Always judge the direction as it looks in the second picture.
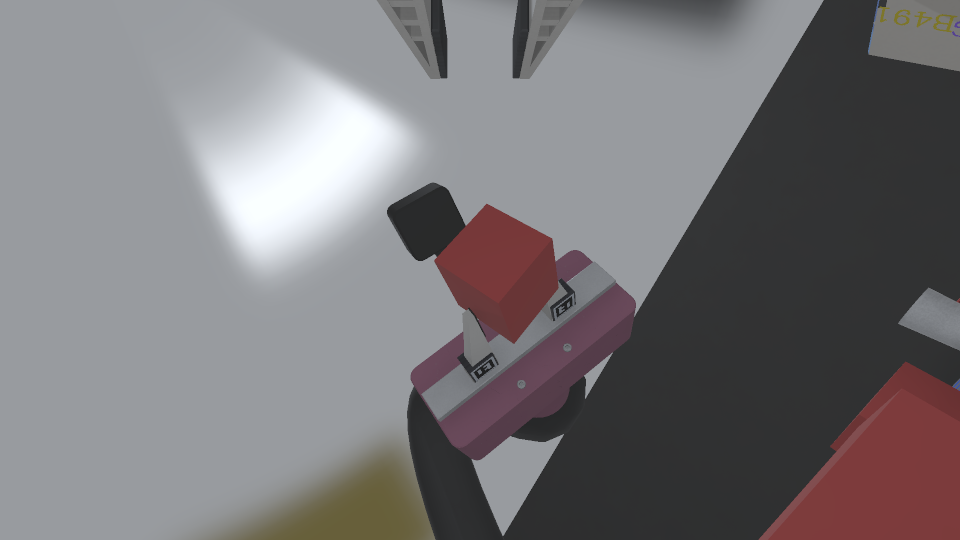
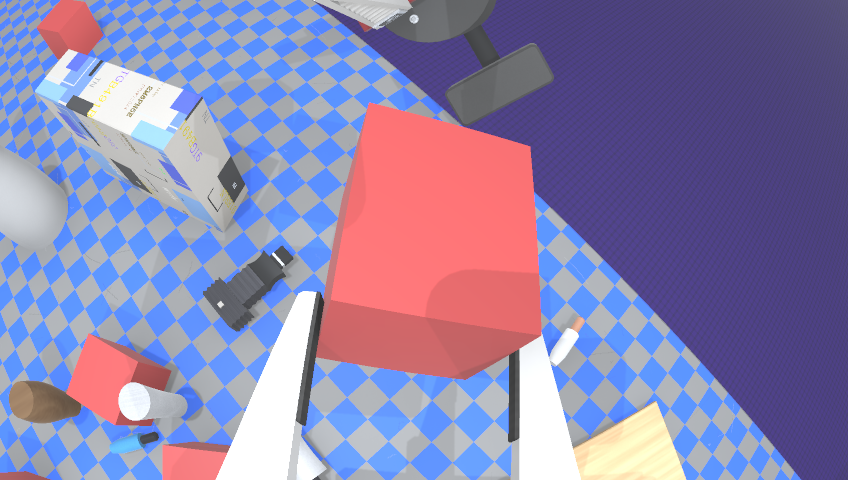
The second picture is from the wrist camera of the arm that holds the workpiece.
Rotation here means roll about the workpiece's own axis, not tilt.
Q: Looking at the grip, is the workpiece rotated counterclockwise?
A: No
